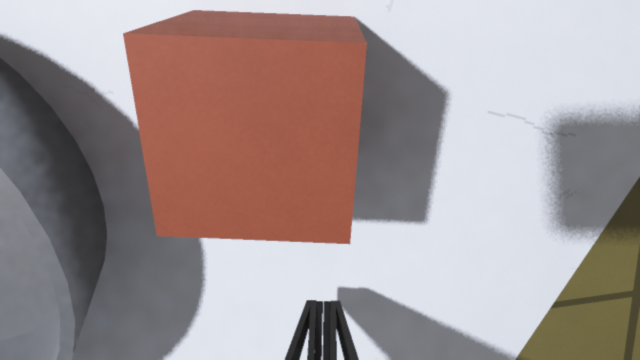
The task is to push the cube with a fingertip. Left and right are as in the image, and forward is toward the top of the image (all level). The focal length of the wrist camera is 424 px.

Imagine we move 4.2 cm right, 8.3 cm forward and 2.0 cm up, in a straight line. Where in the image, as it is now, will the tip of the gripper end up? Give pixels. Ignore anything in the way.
(583, 12)

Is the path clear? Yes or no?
Yes
